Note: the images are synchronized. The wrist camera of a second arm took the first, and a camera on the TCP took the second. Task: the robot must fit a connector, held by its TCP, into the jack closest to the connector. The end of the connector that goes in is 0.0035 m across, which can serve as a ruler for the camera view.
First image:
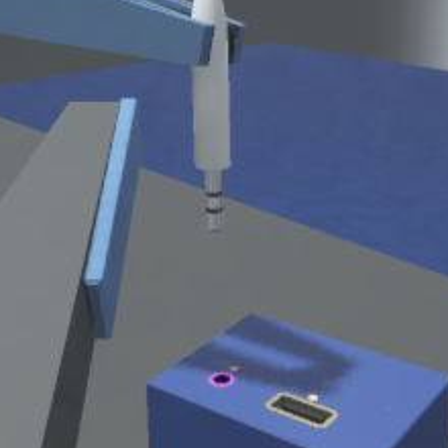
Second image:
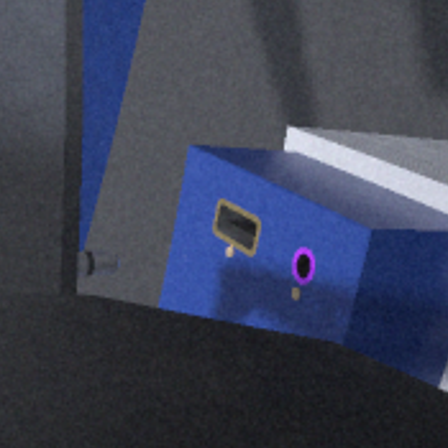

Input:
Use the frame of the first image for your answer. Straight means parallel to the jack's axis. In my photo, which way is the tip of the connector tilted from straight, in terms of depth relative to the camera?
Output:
Toward the camera
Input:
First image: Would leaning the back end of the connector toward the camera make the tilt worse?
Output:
No
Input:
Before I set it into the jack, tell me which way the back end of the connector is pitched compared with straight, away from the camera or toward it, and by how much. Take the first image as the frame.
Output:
Away from the camera by 3°
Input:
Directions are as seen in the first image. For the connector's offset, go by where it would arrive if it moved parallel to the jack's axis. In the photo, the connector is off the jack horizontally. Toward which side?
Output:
The left side
